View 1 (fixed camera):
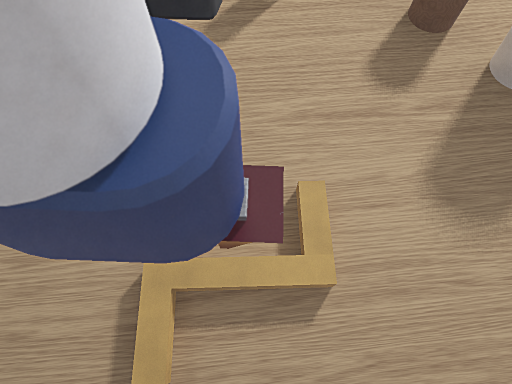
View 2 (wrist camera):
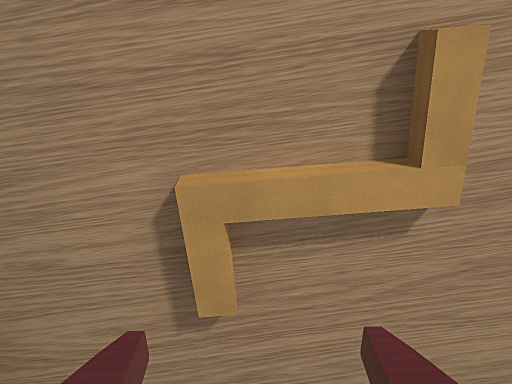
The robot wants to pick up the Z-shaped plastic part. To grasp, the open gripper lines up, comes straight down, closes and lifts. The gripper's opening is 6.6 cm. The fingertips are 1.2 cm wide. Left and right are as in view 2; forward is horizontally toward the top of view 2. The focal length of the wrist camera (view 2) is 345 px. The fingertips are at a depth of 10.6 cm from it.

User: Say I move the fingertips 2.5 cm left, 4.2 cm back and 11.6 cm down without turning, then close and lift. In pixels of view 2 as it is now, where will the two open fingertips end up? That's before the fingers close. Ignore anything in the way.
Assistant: (165, 250) and (265, 248)

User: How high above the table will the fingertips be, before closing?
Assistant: 1.0 cm

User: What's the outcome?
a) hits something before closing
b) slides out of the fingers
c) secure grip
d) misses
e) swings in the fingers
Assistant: c

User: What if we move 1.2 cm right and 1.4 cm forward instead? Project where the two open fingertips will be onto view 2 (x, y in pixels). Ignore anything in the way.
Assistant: (183, 307) and (409, 303)

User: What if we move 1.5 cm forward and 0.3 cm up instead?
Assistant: (136, 312) and (372, 308)
